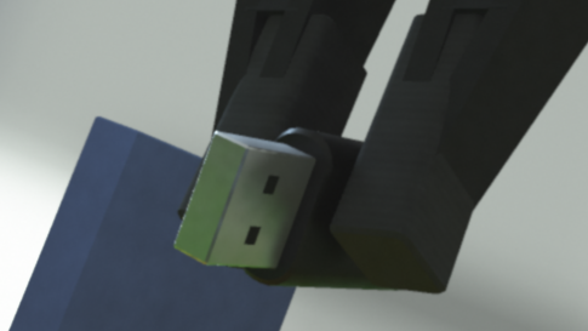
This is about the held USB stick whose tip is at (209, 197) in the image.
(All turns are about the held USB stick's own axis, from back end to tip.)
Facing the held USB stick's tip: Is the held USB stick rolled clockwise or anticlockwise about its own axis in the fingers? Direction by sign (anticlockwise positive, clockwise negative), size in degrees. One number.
-17
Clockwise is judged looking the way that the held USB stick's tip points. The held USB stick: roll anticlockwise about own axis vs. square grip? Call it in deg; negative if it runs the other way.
+17
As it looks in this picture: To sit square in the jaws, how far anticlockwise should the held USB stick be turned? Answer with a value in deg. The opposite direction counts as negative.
+17
